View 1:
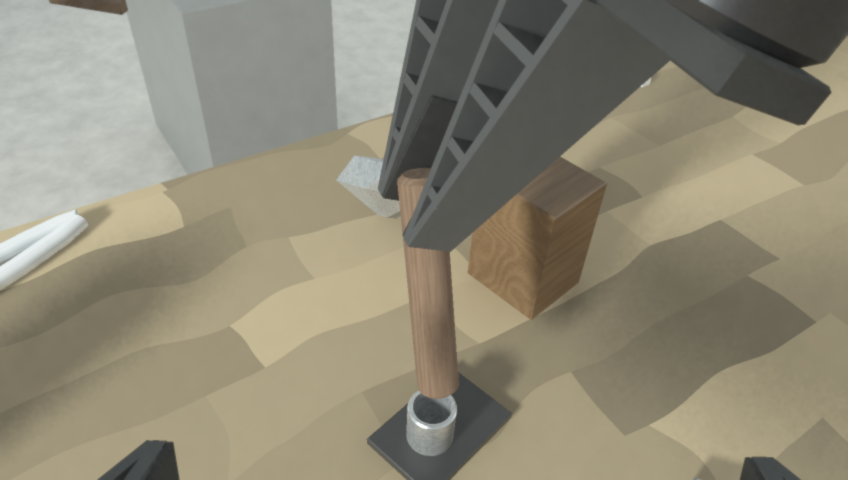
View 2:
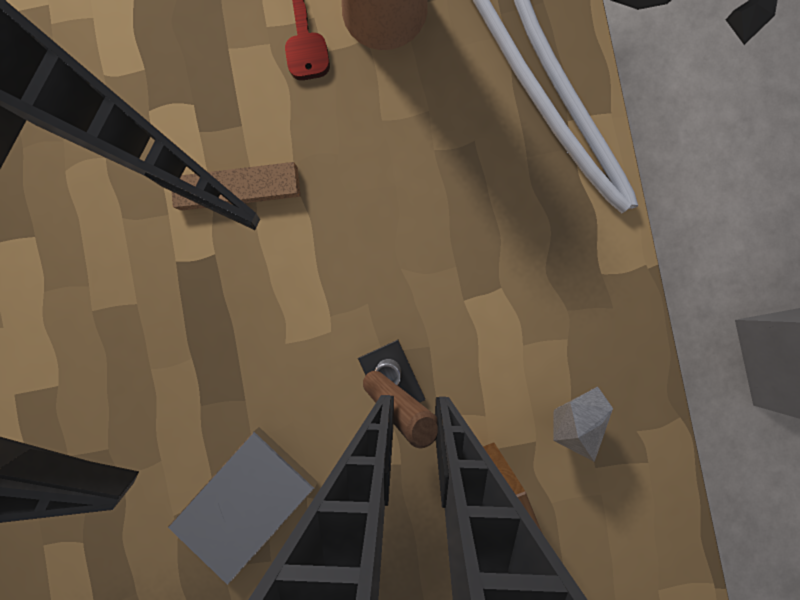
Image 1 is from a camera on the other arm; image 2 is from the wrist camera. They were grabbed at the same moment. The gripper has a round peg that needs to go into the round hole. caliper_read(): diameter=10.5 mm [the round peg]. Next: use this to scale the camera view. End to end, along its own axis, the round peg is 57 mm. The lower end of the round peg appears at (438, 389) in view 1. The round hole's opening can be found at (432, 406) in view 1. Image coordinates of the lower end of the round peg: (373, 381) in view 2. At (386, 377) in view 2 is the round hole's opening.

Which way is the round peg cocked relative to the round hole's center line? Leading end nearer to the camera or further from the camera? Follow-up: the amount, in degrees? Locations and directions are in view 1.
Nearer, 19 degrees
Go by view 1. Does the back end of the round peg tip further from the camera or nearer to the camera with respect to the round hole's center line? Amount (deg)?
Further, 19 degrees
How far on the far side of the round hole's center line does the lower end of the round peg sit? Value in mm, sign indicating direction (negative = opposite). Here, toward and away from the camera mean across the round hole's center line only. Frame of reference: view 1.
-5.0
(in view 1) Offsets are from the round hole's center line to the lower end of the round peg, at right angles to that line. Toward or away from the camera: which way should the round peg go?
Away from the camera
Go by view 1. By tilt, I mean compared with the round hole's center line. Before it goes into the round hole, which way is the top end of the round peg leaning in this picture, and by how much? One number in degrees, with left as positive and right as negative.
9°
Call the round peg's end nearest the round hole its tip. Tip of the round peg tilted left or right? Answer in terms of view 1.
Right
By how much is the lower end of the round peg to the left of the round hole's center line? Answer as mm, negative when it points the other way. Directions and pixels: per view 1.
-1.1
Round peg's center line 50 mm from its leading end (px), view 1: (423, 203)
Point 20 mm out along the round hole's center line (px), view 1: (436, 362)
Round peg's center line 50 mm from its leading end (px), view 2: (415, 422)
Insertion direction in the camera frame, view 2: [0.02, 0.02, 1.00]
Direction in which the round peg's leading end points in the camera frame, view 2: [-0.33, 0.00, 0.94]
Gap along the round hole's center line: 15.6 mm
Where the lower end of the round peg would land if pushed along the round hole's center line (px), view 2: (376, 374)
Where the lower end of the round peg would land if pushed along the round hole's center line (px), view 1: (435, 423)
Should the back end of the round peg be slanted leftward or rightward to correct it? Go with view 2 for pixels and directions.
It should be slanted leftward.
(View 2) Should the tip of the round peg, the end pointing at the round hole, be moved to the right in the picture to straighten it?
Yes
